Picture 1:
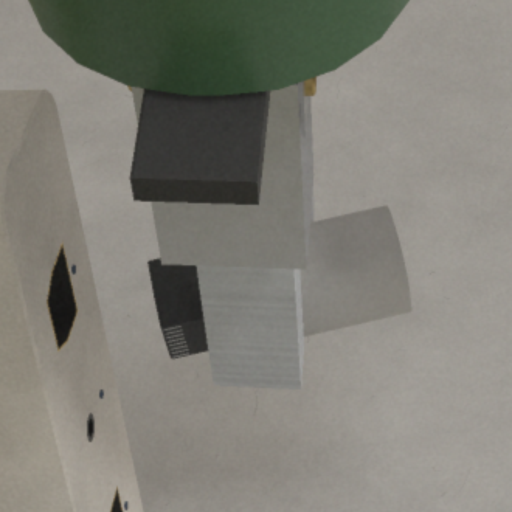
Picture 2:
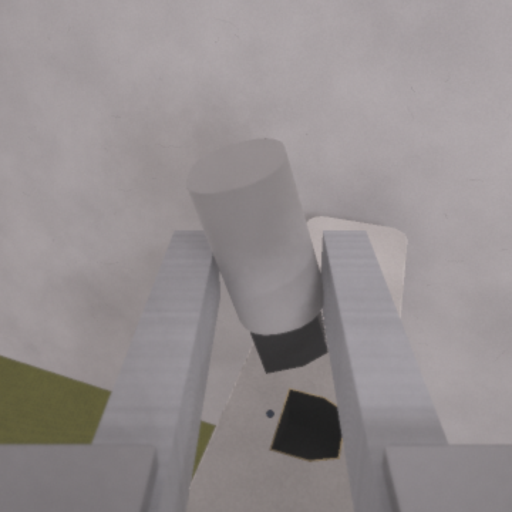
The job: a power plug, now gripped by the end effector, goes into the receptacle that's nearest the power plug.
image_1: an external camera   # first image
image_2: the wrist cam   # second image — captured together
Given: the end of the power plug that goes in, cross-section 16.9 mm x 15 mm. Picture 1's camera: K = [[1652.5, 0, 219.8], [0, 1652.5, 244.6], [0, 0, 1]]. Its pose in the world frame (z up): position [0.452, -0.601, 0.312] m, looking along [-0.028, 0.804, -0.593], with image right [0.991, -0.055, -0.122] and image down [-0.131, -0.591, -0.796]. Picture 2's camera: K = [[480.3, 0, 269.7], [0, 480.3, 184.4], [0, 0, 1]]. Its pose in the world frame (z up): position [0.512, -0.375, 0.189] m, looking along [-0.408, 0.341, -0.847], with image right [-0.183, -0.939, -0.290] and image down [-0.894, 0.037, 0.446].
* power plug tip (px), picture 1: [160, 313]
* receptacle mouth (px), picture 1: [61, 301]
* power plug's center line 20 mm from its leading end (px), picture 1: [256, 291]
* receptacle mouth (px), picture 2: [311, 425]
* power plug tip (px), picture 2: [295, 340]
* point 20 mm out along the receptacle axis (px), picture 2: [315, 367]
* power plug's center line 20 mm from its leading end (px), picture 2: [274, 277]
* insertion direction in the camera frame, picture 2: [-0.01, 0.88, 0.47]
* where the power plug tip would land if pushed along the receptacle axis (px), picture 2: [293, 389]
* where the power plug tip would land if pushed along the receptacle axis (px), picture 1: [76, 313]
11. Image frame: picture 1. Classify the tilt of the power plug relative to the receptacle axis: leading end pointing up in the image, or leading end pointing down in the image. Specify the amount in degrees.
down, 13 deg
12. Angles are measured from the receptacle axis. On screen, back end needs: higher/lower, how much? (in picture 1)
Lower, 13°
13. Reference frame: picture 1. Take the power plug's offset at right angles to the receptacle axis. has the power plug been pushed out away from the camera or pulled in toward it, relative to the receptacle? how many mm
pushed out away from the camera, 10.7 mm
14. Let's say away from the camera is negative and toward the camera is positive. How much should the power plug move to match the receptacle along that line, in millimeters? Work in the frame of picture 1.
+10.7 mm
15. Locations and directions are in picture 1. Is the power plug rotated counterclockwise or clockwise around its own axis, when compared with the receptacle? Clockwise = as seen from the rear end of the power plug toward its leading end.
counterclockwise
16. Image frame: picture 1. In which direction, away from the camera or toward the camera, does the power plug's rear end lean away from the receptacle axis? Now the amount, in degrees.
away, 9 deg
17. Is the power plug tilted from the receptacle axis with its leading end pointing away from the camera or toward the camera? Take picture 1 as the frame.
toward
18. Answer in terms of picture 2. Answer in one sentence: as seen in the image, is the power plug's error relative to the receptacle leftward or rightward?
Its error is leftward.
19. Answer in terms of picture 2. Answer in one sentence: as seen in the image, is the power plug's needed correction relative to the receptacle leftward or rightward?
Its needed correction is rightward.
